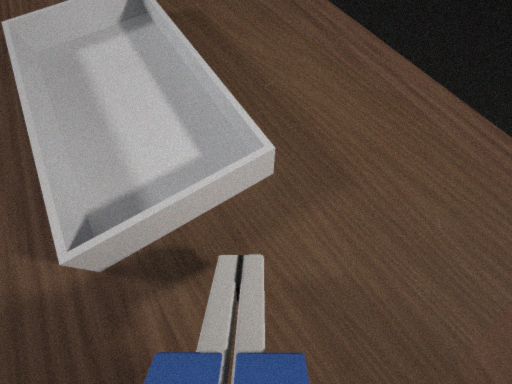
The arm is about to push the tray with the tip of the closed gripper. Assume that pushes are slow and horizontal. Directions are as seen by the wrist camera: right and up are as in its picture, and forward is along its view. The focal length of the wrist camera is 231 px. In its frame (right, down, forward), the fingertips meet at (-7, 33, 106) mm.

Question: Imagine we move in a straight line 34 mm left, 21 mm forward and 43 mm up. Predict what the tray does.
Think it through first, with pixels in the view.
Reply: The push goes from (241, 264) to (181, 173).
In the view, it goes mostly up.
The center of mass is at (127, 96). Projected to the push's height, it's at (118, 82).
The push's line passes through the center of mass.
Pushing up, through the center of mass, slides it with almost no turn.
Answer: It slides along with almost no turn.
